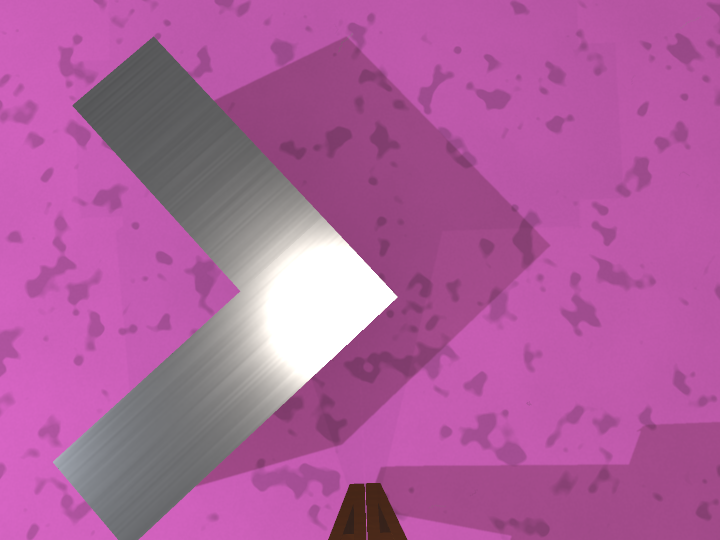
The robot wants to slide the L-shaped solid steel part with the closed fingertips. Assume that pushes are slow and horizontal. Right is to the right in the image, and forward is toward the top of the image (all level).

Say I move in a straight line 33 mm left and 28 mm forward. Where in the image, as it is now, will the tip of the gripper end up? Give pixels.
(239, 386)

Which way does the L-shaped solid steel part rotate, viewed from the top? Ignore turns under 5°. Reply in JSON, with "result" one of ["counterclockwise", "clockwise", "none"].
{"result": "clockwise"}
